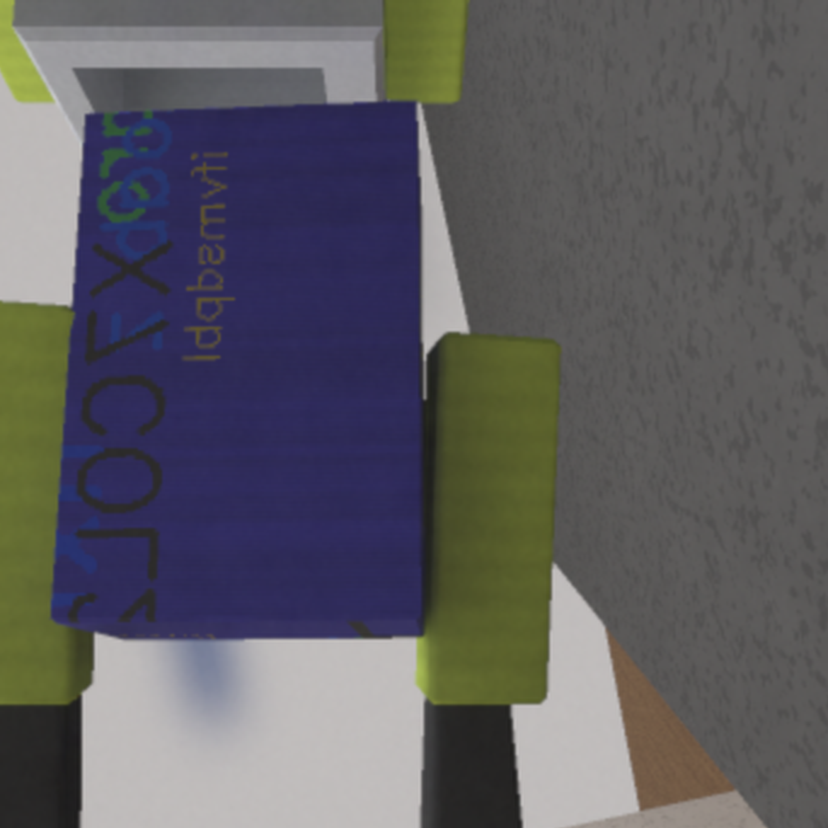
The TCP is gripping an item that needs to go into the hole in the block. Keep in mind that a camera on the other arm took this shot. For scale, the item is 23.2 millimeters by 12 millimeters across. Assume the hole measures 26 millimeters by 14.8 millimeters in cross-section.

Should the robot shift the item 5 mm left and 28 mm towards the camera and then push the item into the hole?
No. That move goes the wrong way. Roll the item 3 degrees clockwise, as seen from its rear end. Move the item 5 mm left and 28 mm away from the camera. Then push it straight in.
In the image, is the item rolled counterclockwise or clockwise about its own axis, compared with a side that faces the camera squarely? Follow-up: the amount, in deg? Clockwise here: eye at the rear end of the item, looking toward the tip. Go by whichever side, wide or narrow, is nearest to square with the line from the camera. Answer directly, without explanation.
Counterclockwise, 13 degrees
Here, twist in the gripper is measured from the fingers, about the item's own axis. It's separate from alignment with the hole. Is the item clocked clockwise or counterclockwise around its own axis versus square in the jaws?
Counterclockwise
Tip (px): (267, 161)
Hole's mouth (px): (213, 118)
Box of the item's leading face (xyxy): [85, 96, 421, 214]
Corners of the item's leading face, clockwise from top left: (85, 110), (417, 96), (421, 204), (146, 214)
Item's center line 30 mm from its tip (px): (257, 546)
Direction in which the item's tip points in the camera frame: [0.00, -0.99, 0.17]
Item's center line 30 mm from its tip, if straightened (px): (257, 547)
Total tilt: 1 degree
